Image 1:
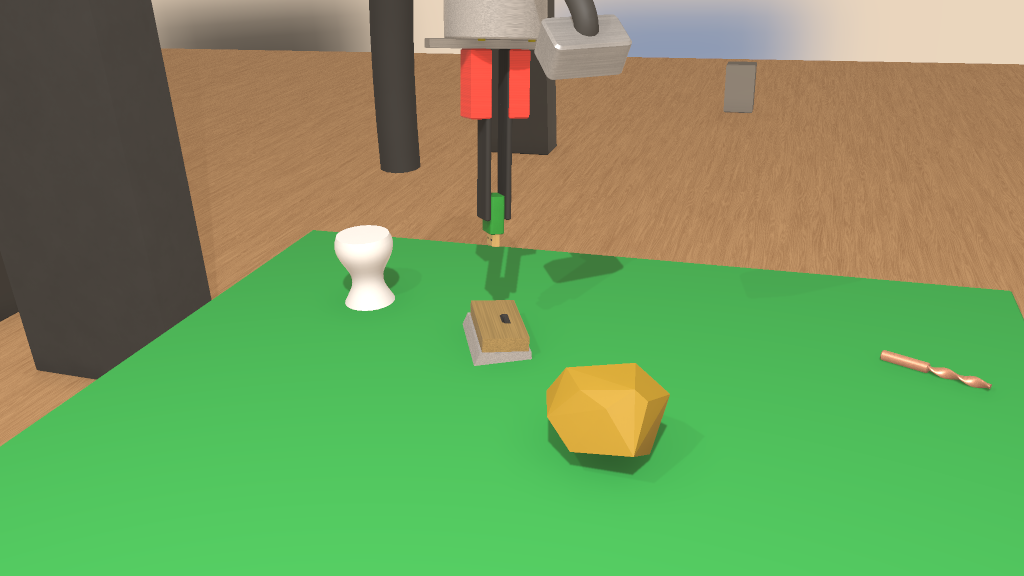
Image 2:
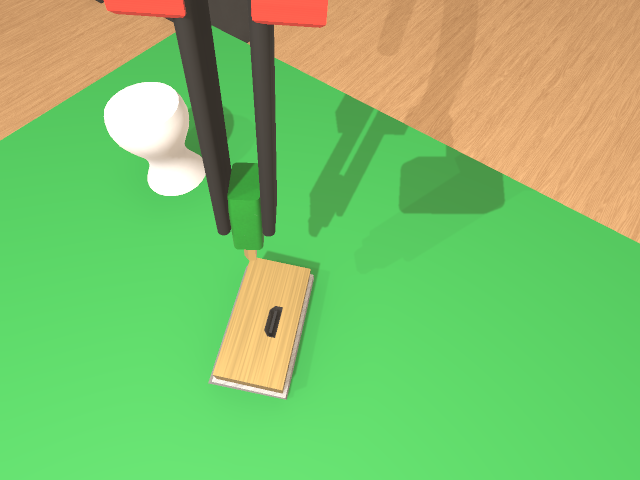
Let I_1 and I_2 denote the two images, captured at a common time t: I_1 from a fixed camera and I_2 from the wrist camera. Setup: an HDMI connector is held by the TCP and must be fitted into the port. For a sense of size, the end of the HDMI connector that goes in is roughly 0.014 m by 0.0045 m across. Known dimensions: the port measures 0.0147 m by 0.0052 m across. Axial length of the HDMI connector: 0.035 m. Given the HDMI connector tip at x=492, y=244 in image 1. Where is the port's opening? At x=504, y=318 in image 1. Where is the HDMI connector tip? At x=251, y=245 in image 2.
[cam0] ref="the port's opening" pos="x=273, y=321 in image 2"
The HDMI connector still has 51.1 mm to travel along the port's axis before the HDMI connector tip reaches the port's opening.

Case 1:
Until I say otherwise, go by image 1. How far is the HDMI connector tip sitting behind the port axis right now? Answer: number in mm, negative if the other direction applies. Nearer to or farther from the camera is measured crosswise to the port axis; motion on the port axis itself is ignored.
10.2

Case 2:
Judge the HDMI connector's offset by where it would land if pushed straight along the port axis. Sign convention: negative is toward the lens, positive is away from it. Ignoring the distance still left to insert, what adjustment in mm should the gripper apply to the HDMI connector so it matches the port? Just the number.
-10.2

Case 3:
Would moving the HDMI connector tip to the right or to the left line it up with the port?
Right

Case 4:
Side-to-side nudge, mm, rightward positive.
11.6 mm

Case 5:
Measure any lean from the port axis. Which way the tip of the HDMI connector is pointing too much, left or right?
It points too much to the right.

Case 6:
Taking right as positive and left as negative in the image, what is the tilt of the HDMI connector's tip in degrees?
1.5°

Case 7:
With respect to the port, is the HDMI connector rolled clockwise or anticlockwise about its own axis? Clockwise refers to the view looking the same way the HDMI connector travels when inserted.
Anticlockwise

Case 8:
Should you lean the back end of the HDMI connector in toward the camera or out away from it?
toward
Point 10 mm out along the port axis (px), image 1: x=505, y=305
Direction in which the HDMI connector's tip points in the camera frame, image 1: [-0.03, 0.96, 0.29]
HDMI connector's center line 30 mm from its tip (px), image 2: x=246, y=191
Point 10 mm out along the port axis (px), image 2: x=272, y=314
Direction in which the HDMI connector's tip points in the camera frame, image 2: [-0.09, 0.59, 0.80]
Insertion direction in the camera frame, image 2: [-0.07, 0.49, 0.87]
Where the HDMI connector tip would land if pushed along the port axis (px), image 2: x=260, y=293
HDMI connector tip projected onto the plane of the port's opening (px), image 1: x=488, y=311
